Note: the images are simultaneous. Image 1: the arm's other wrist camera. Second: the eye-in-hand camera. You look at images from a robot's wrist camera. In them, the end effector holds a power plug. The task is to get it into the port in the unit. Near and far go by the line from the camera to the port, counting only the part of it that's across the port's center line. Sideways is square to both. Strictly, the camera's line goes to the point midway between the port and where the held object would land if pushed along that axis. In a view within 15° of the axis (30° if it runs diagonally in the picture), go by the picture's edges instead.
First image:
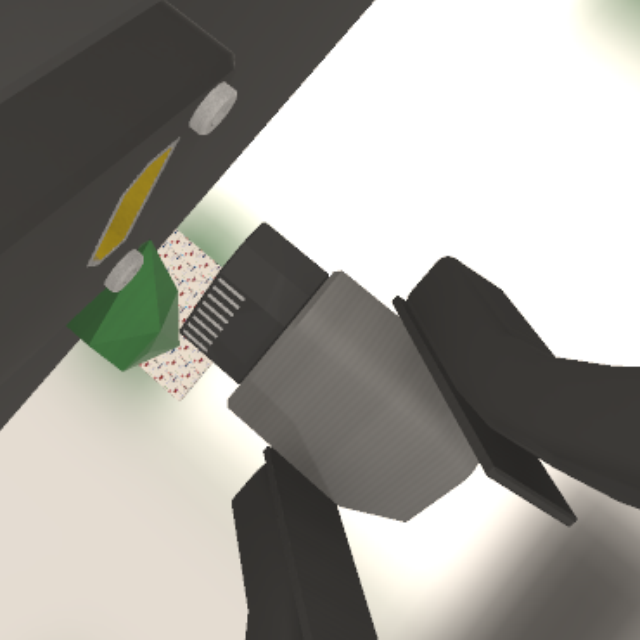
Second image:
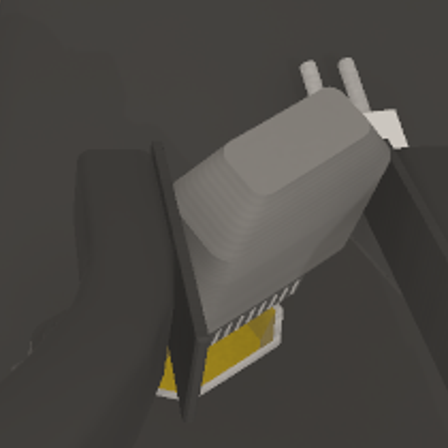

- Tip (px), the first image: (215, 284)
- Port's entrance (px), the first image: (127, 211)
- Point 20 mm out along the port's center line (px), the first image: (260, 324)
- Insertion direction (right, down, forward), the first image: [-0.75, -0.62, 0.23]
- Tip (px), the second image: (232, 296)
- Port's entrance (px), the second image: (212, 343)
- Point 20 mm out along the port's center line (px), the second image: (245, 269)
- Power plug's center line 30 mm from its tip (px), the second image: (293, 152)
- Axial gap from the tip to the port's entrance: 13 mm
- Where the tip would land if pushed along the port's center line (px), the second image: (211, 343)
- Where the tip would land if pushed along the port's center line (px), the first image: (128, 210)
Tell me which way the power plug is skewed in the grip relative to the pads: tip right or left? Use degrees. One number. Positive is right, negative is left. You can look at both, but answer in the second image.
0.0
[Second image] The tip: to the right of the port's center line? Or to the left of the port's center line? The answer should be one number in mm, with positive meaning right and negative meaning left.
0
